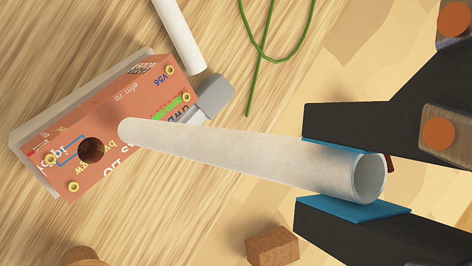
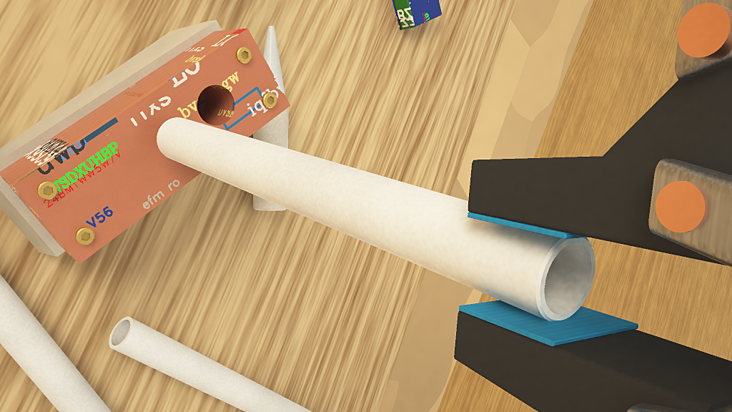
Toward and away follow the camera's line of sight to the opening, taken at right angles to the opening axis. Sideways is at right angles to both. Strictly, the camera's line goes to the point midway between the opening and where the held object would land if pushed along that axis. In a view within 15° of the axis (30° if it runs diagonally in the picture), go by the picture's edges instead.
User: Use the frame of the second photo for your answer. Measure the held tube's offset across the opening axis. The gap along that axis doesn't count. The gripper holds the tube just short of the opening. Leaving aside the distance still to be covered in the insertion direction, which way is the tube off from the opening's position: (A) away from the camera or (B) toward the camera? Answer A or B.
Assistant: B

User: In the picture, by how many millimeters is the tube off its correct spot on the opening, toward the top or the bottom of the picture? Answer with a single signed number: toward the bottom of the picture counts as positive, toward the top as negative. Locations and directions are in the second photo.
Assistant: +10.9 mm

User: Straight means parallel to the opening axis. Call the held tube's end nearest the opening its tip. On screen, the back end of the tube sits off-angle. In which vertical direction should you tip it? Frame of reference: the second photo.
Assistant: Up
